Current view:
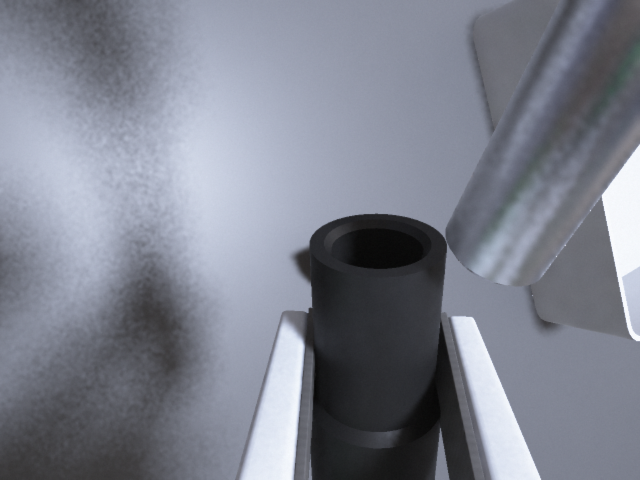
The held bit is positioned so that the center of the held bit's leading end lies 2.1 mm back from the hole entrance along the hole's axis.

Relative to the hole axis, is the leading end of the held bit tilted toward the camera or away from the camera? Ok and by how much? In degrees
Away, 12°
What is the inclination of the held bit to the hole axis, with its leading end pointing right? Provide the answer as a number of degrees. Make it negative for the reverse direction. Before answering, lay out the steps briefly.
Leading end at (490, 254)
20 mm back along its center line: (582, 103)
If it were straight, that would be at (514, 80)
The difference has a component of 63.8 px right
At about 11.08 px/mm, that's 63.8 / 11.08 = 5.8 mm
Its back end leans asin(5.8 / 20) = 17° that way, so its leading end points left
=> -17
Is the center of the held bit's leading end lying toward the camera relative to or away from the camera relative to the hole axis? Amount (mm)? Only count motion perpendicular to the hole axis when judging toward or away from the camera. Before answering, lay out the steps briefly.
Leading end at (490, 254), hole at (377, 241)
Gap along the axis ≈ 2.1 mm
Pushed straight in, it lands at (488, 270)
Its miss has a component of 19.4 px toward the camera
Scale that way ≈ 3.75 px/mm
Offset = 19.4 / 3.75 = 5.2 mm
=> Toward, 5.2 mm
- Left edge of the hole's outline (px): (332, 238)
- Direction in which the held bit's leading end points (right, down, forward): [-0.20, 0.72, 0.66]
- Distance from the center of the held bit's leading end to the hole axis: 15.0 mm
